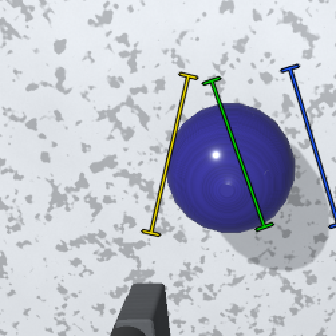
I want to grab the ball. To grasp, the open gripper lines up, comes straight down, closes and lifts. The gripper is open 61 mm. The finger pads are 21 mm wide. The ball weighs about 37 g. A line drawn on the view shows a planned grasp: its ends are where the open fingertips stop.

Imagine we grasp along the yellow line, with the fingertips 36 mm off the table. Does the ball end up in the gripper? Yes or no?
No
